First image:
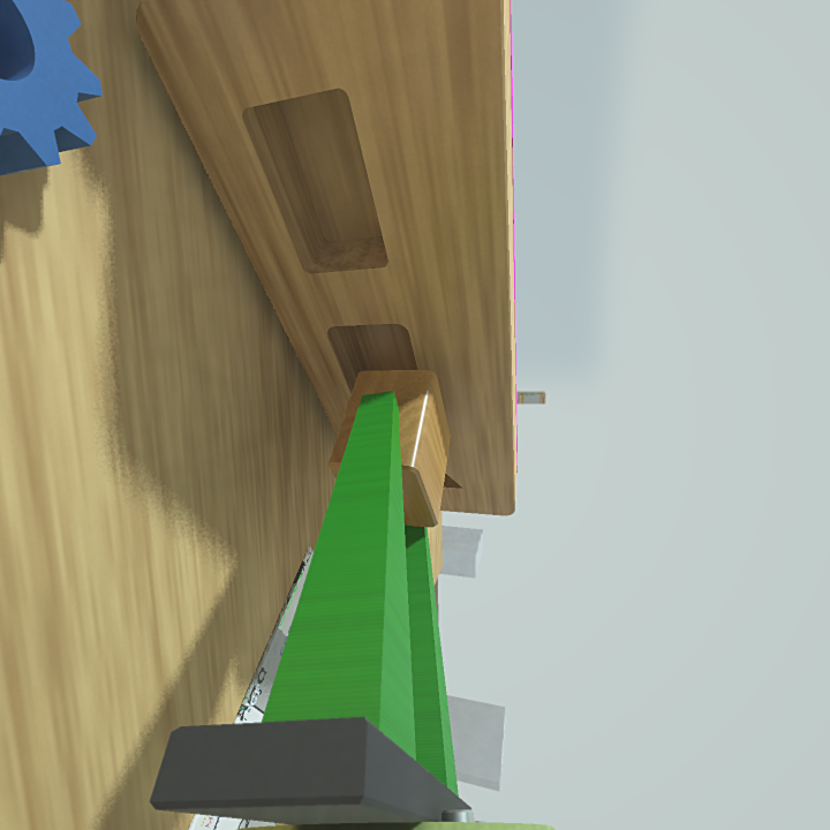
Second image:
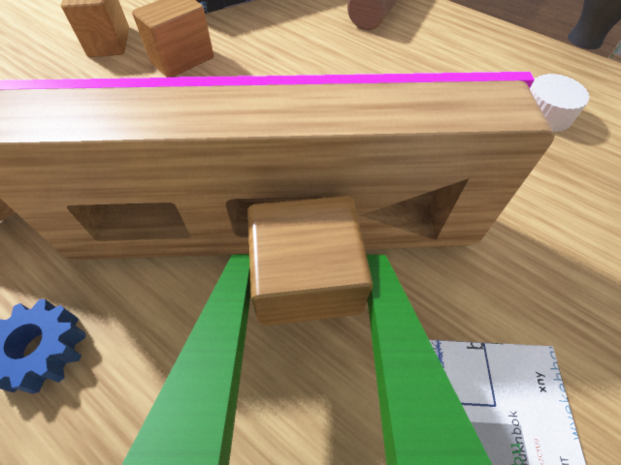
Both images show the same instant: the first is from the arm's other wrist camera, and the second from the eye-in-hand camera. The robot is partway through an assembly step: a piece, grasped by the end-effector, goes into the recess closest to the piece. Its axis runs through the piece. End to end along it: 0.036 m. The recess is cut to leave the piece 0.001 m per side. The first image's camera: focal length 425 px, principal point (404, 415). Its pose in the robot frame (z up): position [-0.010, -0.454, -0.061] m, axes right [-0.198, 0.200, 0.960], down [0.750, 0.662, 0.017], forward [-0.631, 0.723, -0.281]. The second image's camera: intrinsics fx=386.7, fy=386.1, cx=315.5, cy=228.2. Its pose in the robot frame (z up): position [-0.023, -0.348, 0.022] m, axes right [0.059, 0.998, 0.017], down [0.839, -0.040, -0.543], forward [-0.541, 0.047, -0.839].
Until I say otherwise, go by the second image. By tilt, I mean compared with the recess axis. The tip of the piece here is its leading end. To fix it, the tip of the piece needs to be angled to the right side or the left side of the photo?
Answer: It needs to be angled to the right side.
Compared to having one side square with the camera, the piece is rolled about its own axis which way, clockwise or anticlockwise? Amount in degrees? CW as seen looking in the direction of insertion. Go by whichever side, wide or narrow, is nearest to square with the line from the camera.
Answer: 3.4 degrees clockwise
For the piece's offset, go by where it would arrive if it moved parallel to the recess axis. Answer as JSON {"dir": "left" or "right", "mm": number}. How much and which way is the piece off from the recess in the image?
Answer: {"dir": "right", "mm": 9.1}
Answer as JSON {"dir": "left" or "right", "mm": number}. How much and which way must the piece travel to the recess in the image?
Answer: {"dir": "left", "mm": 9.1}
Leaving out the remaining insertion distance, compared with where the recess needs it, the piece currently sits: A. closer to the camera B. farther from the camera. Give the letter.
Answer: A
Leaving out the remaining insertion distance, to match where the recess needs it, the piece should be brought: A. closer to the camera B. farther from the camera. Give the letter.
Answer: B
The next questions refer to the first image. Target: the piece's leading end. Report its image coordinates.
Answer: (407, 406)
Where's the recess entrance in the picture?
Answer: (379, 371)
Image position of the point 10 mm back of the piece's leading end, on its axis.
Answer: (402, 429)
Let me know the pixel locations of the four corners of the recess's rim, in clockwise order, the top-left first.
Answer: (323, 326), (406, 323), (427, 411), (357, 410)
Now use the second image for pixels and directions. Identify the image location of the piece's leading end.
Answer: (301, 219)
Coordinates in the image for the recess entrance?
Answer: (278, 218)
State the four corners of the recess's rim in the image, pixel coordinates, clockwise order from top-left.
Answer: (223, 199), (328, 195), (325, 234), (235, 237)
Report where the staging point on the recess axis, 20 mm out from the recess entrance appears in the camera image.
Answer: (278, 260)
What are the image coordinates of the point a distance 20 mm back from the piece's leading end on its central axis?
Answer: (307, 264)
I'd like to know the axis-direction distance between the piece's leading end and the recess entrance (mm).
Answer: 7.9
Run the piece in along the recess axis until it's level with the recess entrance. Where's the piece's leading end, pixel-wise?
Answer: (300, 203)
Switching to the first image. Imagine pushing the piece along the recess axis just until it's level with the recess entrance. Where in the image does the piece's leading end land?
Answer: (411, 390)
